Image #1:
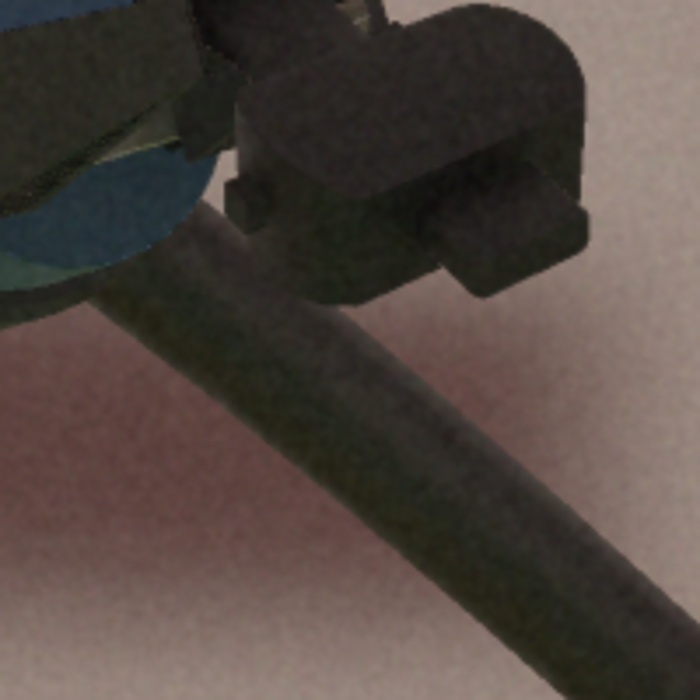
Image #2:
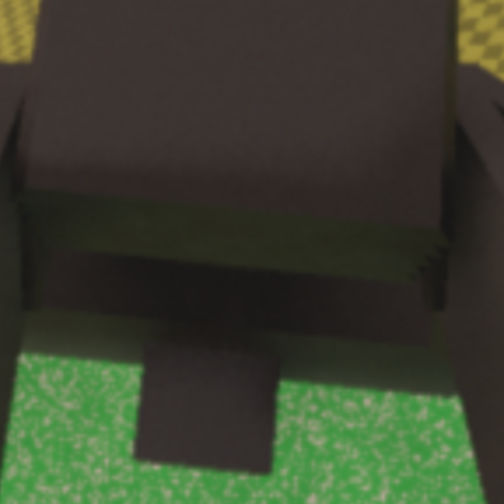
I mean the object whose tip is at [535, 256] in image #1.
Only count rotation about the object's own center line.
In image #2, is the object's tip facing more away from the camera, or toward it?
away

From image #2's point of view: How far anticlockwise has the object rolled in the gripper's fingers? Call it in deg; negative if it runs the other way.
-6

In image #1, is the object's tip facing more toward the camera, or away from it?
toward

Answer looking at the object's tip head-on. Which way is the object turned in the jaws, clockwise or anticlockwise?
anticlockwise
